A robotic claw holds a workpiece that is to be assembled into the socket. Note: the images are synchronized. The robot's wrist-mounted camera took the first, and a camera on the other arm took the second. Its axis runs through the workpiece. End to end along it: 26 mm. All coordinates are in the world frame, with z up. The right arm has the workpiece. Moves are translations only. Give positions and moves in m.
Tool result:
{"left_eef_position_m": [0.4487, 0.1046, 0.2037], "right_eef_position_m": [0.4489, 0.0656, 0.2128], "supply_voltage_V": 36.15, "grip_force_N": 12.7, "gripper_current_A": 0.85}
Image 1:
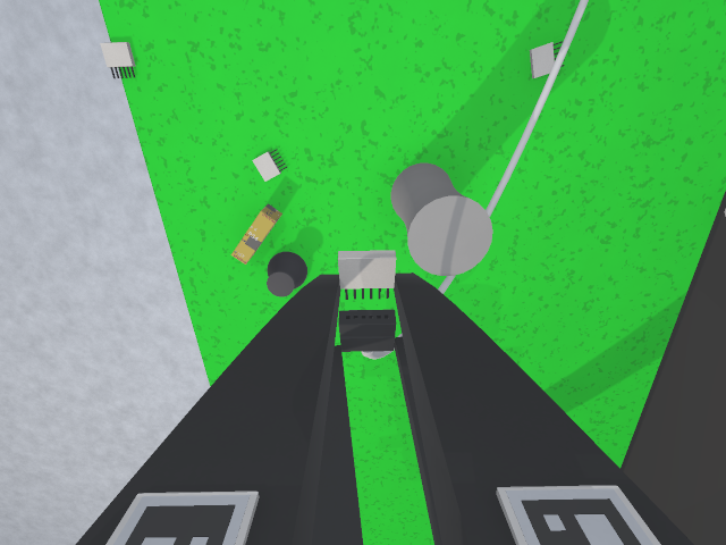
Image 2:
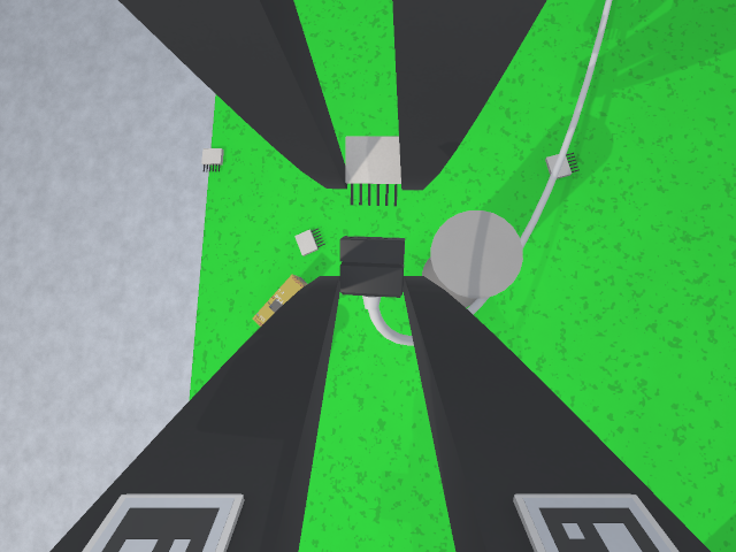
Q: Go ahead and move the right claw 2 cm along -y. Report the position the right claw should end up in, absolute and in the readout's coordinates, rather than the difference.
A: [0.4489, 0.0456, 0.2128]
